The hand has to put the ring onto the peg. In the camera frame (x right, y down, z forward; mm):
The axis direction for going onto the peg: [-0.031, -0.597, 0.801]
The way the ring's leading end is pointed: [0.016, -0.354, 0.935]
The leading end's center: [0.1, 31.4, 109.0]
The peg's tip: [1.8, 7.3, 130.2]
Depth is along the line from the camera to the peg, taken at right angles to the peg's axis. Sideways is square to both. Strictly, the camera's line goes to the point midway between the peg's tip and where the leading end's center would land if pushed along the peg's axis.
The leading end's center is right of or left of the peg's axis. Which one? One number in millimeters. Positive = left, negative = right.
2.9
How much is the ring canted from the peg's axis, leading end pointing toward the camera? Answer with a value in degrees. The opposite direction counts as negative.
-16
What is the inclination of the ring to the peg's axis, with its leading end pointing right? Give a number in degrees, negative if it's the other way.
2
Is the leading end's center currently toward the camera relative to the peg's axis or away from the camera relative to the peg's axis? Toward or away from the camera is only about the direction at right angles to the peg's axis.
Away
